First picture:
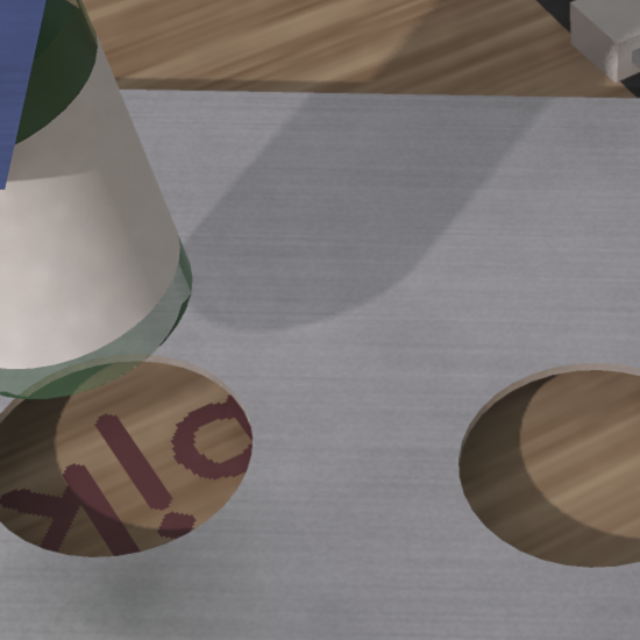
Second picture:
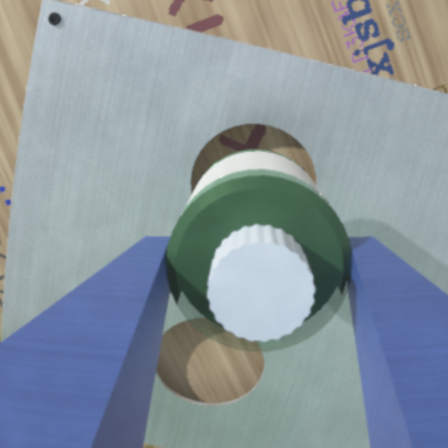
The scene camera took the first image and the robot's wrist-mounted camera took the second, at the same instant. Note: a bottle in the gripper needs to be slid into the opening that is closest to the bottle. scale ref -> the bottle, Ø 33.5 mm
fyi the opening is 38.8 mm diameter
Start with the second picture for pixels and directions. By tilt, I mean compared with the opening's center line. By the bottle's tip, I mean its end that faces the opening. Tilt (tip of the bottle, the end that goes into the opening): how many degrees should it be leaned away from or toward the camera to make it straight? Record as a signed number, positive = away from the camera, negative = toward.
-9°

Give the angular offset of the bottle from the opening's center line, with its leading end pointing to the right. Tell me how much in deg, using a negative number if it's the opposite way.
-1

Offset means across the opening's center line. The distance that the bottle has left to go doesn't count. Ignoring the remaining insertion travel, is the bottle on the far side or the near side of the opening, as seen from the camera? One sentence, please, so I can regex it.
It is on the near side.

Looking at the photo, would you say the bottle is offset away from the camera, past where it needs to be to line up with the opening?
No

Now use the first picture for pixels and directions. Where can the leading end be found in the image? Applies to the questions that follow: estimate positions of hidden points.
[75, 315]

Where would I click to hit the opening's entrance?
[116, 451]

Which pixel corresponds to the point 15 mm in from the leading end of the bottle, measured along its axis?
[38, 236]

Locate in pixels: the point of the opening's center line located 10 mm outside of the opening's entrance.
[106, 403]

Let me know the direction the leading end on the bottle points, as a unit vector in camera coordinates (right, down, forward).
[0.16, 0.68, 0.71]

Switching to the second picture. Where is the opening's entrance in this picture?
[253, 185]

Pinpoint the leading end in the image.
[255, 212]

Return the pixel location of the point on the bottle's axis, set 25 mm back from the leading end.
[257, 234]

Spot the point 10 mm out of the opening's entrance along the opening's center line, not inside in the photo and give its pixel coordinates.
[253, 196]

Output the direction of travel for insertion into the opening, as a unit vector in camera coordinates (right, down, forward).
[-0.02, -0.19, 0.98]

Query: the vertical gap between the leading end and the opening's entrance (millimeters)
27

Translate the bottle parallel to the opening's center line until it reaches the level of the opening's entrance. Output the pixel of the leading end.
[256, 180]

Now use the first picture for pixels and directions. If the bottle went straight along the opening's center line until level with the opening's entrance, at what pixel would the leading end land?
[105, 448]
